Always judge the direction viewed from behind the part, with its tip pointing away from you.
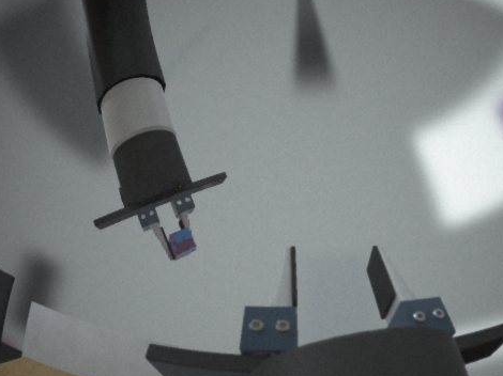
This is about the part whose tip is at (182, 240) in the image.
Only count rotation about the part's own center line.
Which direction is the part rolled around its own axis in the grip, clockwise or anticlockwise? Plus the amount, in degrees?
0 degrees
